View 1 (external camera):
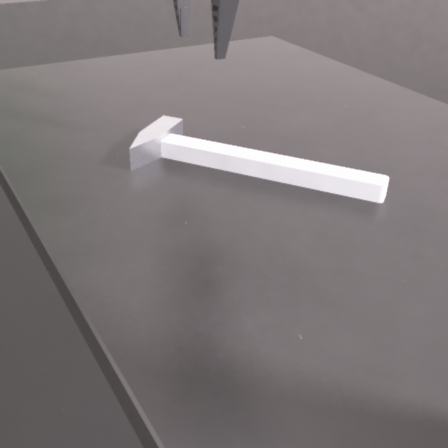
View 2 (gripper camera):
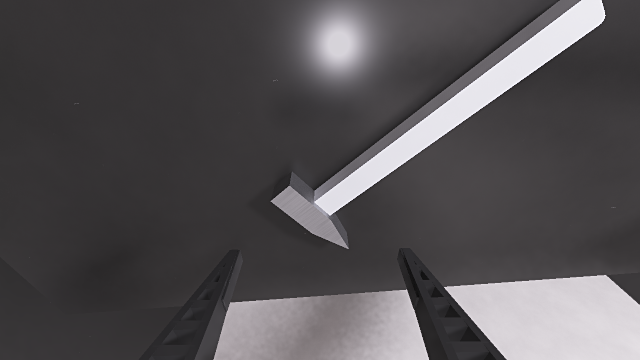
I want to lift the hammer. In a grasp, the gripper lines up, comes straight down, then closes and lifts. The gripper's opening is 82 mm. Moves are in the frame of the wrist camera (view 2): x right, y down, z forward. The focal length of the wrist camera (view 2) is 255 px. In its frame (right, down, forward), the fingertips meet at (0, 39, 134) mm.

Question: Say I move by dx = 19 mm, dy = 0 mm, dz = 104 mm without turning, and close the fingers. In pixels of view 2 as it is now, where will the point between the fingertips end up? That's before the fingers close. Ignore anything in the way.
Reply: (340, 222)

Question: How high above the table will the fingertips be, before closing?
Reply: 17 mm

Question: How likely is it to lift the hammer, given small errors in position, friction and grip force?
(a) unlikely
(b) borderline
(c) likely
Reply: b
